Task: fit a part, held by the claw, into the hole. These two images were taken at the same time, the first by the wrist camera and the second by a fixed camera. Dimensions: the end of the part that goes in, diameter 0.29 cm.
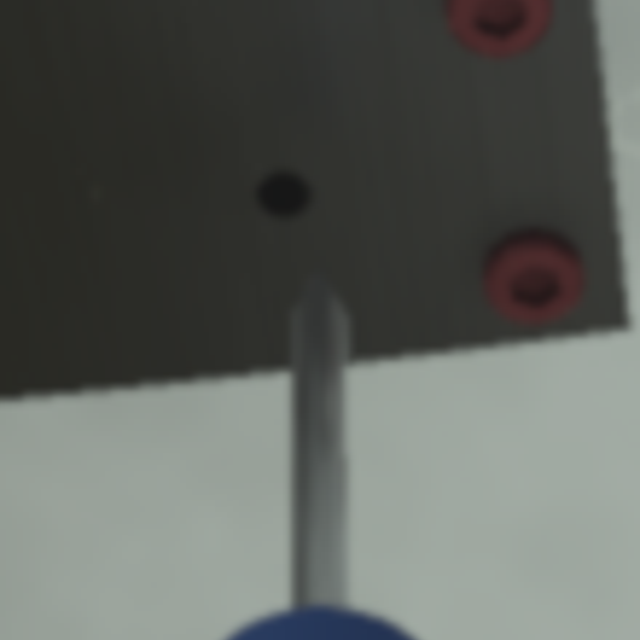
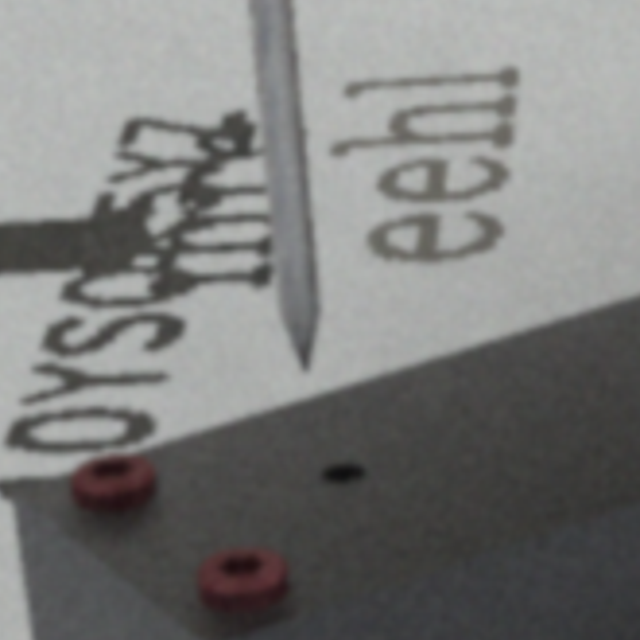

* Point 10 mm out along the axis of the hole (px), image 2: (331, 338)
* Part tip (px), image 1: (318, 272)
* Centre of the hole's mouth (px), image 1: (283, 194)
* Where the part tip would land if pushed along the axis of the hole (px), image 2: (315, 479)
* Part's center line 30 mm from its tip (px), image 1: (320, 623)
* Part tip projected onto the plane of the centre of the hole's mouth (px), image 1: (318, 196)
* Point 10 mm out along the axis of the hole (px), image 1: (282, 291)

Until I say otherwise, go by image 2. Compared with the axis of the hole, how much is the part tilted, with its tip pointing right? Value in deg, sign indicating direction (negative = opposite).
0
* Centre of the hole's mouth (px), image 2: (343, 473)
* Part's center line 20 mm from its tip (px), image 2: (278, 85)
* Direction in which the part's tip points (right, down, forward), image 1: [-0.01, -0.35, 0.94]
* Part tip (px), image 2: (305, 372)
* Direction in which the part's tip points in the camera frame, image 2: [0.09, 0.86, 0.51]
